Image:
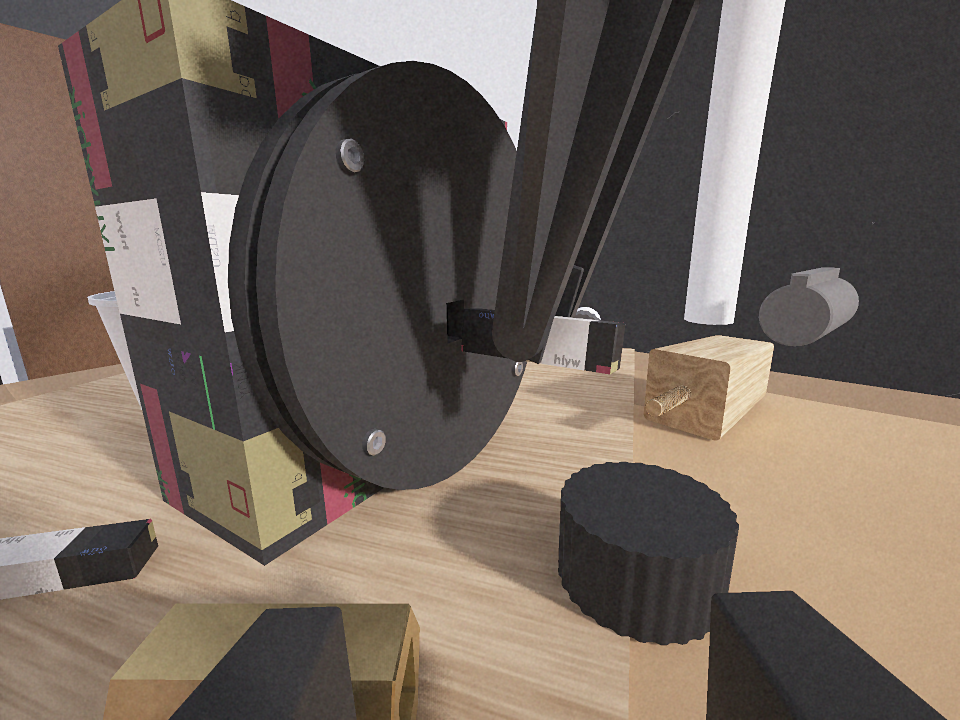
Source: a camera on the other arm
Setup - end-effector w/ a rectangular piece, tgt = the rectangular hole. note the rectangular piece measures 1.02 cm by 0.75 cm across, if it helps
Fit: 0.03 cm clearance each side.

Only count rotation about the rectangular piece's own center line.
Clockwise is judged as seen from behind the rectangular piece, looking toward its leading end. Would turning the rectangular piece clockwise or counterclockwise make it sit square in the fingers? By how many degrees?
counterclockwise, 11 degrees
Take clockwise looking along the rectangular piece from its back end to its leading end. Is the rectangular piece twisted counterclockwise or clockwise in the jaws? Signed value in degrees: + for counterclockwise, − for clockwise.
-11
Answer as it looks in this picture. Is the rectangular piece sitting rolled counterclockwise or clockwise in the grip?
clockwise
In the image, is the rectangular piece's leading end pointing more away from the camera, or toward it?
away
